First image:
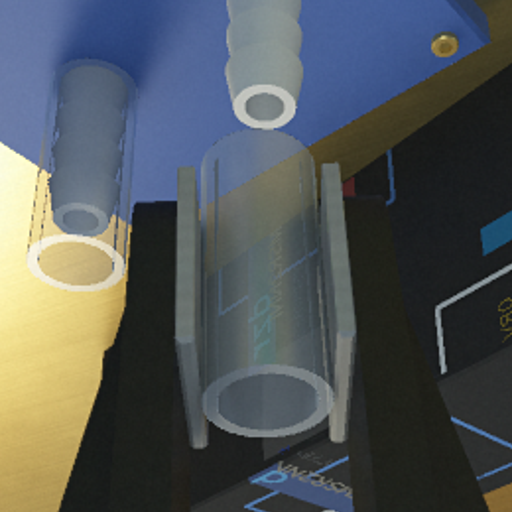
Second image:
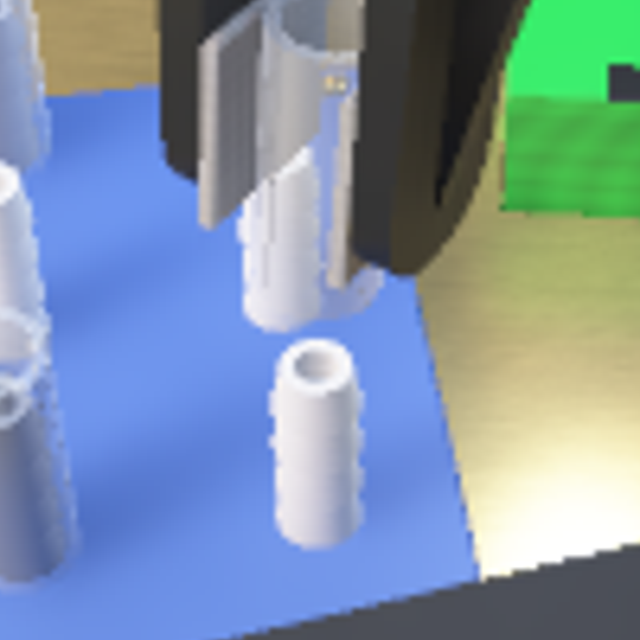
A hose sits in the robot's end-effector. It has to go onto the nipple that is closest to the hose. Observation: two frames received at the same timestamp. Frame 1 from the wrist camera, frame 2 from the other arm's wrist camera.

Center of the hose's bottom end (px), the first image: (258, 169)
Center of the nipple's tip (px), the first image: (264, 107)
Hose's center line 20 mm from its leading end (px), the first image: (263, 290)
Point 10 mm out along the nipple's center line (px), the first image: (265, 163)
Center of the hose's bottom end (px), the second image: (315, 279)
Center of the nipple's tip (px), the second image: (315, 366)
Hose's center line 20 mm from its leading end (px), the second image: (325, 141)
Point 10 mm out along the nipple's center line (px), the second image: (314, 306)
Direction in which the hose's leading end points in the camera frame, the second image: [-0.06, 0.68, 0.73]
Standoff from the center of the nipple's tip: 12.5 mm
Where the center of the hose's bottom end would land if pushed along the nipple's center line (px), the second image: (317, 354)
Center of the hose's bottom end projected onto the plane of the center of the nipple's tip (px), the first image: (257, 98)
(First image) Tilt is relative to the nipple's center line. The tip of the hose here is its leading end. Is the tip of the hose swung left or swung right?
It's swung left.
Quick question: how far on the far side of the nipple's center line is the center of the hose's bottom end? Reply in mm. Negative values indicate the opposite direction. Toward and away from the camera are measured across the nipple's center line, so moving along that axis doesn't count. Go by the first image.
-1.7
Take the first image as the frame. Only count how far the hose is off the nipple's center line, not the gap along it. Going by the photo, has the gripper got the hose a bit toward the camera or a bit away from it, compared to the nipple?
A bit toward the camera, 1.7 mm.
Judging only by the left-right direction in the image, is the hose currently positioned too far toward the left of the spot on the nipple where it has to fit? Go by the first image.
Yes
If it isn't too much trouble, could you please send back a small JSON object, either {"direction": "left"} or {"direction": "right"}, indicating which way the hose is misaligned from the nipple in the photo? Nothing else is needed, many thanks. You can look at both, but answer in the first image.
{"direction": "left"}
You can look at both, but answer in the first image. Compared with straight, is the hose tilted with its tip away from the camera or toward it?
It's tilted with its tip away from the camera.
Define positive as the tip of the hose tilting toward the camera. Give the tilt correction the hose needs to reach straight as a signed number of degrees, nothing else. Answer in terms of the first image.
4
